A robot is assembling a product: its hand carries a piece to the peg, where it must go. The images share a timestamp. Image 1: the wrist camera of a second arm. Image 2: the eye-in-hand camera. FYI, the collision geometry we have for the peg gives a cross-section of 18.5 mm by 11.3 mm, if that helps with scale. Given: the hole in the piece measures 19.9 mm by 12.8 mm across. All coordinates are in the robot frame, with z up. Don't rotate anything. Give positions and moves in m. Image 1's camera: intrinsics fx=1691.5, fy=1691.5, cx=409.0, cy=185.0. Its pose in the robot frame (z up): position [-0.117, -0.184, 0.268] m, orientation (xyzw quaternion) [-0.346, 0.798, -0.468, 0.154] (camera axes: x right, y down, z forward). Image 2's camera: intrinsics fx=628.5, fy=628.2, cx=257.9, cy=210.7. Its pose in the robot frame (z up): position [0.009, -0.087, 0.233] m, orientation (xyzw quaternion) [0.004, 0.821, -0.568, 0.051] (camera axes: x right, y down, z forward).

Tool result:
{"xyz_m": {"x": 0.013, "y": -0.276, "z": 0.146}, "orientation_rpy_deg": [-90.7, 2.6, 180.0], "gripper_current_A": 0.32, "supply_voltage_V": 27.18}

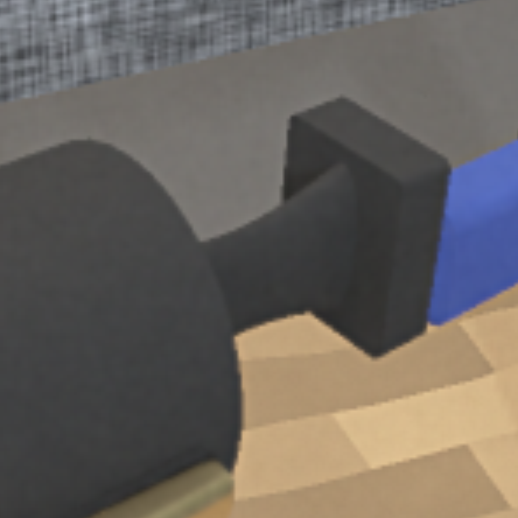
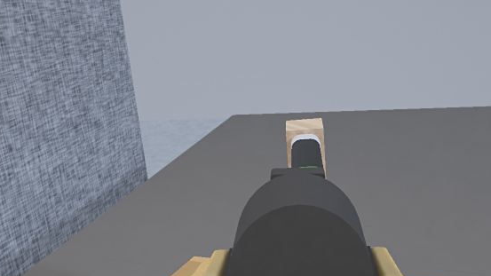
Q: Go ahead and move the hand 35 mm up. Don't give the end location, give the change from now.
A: {"x": 0.000, "y": 0.000, "z": 0.035}
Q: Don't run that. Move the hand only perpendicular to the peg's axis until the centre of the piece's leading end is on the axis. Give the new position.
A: {"x": 0.008, "y": -0.276, "z": 0.140}
